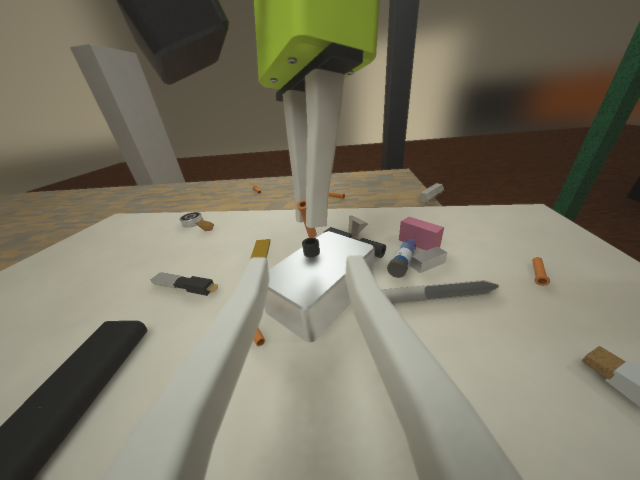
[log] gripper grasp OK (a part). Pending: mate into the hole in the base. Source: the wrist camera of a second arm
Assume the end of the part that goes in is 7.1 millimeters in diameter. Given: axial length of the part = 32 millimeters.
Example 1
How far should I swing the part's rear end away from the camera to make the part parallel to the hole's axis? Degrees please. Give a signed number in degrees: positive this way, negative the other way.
17
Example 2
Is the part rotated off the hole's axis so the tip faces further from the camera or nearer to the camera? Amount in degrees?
further, 17°
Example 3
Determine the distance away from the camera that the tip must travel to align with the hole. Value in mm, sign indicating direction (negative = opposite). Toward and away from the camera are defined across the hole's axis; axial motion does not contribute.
8.2
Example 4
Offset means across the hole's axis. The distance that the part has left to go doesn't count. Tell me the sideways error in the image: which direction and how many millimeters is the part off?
Right, 2.4 mm
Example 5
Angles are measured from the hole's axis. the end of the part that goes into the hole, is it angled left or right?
right
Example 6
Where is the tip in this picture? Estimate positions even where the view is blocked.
[312, 234]
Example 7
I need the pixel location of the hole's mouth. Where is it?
[310, 241]
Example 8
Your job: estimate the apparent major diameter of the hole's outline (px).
11 px
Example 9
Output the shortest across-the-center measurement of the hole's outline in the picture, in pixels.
5 px
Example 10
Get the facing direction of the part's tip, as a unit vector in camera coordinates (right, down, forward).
[0.19, 0.63, 0.75]
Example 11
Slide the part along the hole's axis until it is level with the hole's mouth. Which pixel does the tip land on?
[313, 246]
